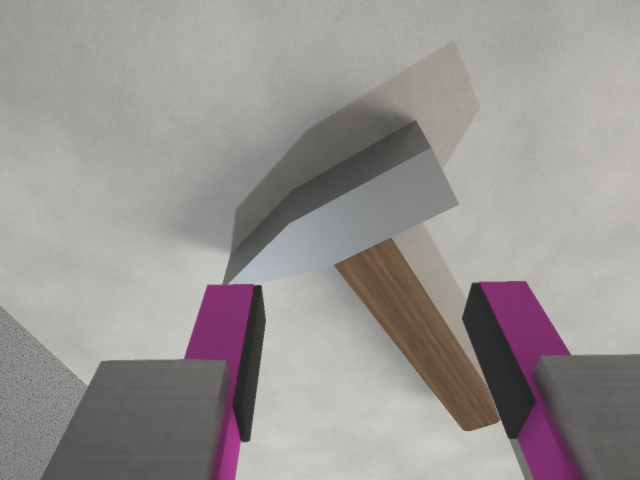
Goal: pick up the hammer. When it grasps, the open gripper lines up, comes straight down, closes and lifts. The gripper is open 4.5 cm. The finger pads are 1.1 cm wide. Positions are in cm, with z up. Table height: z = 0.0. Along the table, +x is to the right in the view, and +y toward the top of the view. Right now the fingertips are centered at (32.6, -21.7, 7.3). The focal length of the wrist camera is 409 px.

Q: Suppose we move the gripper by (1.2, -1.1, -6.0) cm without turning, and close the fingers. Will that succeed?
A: No

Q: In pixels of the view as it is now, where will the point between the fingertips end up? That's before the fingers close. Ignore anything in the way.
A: (379, 204)

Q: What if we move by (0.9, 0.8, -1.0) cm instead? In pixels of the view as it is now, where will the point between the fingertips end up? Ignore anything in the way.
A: (402, 245)

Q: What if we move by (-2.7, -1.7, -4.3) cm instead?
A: (267, 245)

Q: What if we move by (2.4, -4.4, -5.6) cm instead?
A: (403, 279)

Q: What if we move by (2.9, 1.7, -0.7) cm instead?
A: (503, 217)

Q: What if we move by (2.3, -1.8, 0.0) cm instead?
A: (451, 353)

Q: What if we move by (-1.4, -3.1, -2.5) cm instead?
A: (307, 314)

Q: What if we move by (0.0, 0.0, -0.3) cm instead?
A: (363, 292)

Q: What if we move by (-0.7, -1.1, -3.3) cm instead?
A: (328, 250)
